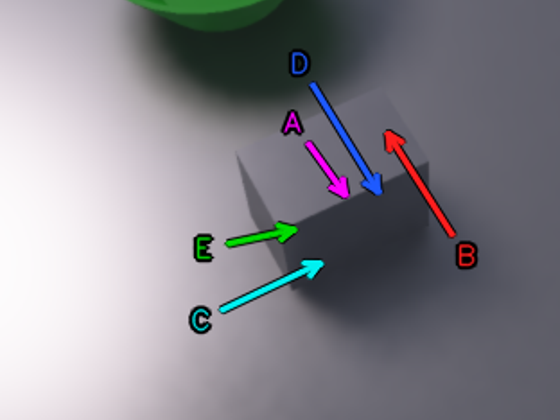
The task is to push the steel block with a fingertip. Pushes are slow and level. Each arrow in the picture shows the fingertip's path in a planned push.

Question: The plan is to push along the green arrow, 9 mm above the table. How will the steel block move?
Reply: It slides along with almost no turn.
